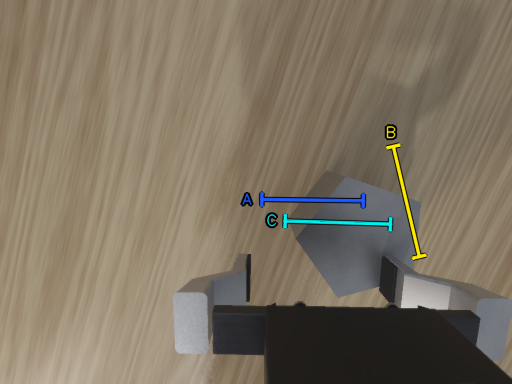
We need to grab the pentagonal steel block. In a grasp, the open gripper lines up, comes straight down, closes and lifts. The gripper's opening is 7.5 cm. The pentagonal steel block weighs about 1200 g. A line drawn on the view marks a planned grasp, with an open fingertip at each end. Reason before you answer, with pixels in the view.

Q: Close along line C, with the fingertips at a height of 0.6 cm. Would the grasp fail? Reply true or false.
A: Open fingertips: (285, 220) and (390, 224)
Way in: clear.
The fingers overlap it by 3.8 cm from their tips.
Width at the pads: 6.8 cm
Once gripped, the pads press on it head-on.
Weight: about 1200 g
Center of mass: (349, 228), 0.4 cm horizontally from the middle of where it's gripped
The pads can hold that.
Answer: false
